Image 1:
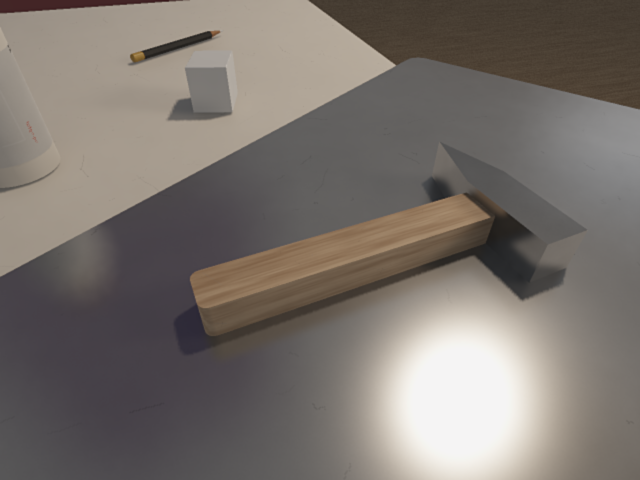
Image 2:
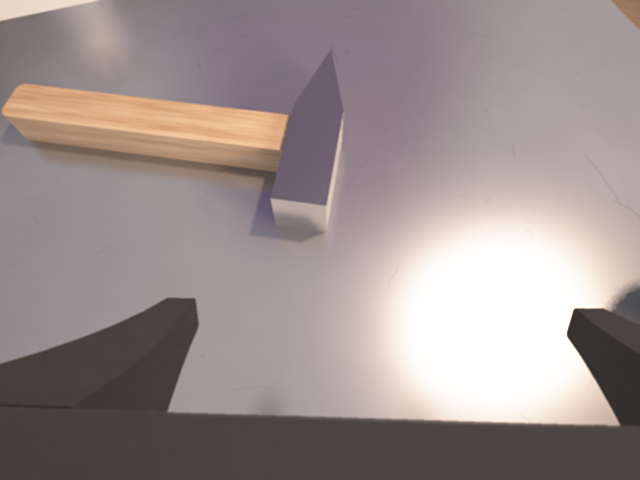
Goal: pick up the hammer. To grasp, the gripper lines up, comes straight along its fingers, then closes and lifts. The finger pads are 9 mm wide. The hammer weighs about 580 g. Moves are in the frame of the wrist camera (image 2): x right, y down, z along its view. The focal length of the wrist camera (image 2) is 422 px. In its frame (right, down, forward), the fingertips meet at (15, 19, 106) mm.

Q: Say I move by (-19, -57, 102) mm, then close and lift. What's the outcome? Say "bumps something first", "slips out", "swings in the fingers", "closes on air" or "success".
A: closes on air

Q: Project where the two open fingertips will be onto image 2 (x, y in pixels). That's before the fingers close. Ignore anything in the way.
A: (218, 162) and (407, 165)
